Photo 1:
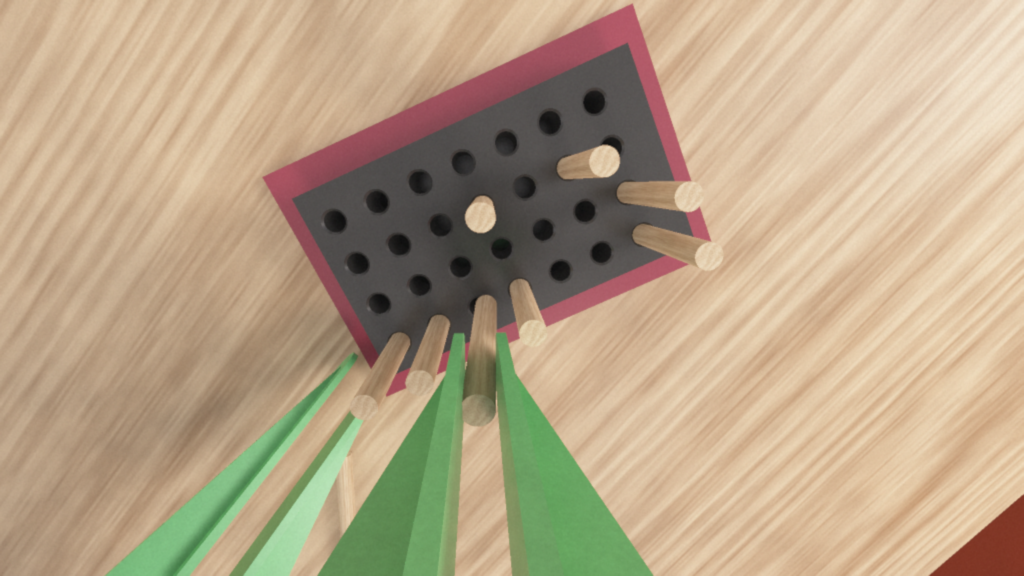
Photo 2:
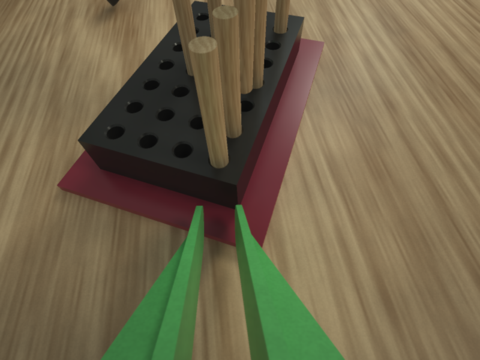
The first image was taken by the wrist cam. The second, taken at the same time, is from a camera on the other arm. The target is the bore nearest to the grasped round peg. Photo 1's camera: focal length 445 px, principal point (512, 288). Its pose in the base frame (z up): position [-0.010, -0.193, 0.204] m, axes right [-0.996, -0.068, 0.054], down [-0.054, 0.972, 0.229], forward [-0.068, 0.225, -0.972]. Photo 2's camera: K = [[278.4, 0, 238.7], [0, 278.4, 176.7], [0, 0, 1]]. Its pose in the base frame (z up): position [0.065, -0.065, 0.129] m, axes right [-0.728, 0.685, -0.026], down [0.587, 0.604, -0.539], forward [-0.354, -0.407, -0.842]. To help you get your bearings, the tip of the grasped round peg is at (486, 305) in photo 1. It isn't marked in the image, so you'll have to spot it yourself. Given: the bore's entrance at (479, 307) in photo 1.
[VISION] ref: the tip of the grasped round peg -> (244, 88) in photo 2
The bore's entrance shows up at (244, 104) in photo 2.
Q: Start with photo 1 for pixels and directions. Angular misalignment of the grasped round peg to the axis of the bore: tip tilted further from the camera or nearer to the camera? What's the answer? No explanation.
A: nearer
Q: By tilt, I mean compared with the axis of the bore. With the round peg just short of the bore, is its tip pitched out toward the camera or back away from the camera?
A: Out toward the camera
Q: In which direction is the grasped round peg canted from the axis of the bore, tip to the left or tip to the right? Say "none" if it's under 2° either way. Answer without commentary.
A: none
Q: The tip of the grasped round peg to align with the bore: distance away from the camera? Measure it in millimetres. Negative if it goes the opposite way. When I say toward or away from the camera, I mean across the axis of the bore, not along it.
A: 3.1
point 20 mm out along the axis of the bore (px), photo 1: (478, 322)
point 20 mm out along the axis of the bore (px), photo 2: (244, 71)
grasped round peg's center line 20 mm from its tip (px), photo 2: (244, 52)
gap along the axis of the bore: 7.2 mm
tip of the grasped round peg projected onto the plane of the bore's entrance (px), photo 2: (244, 99)
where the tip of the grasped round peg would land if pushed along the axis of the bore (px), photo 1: (486, 300)
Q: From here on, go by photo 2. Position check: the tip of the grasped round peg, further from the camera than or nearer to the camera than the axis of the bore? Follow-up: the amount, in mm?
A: further, 4.1 mm
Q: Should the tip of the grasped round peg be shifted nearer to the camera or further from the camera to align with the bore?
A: nearer
